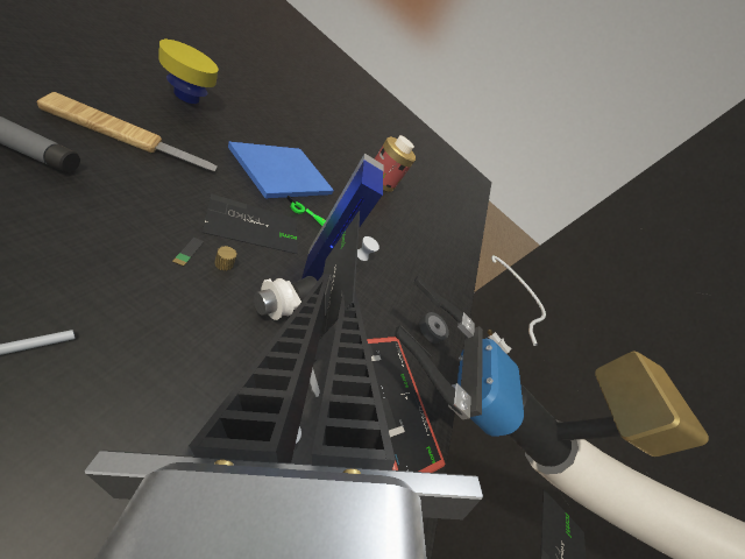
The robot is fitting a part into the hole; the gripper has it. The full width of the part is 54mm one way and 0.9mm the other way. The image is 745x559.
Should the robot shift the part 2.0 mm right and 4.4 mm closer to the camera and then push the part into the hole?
No. Swing the part's tail end 3° farther from the camera, pivoting on its leading end. Then make that move, and push it straight in.

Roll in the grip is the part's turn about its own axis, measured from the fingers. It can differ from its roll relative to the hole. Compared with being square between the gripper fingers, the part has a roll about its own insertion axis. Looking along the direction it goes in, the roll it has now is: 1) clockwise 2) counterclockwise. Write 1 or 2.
1

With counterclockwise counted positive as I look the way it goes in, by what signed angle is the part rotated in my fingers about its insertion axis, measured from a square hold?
-27°
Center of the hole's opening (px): (346, 224)
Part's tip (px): (341, 236)
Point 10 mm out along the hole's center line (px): (345, 232)
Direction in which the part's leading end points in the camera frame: [0.00, -0.70, 0.71]
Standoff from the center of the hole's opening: 10.6 mm
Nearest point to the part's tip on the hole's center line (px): (345, 232)
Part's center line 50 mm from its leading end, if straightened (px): (333, 284)
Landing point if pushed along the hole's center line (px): (343, 228)
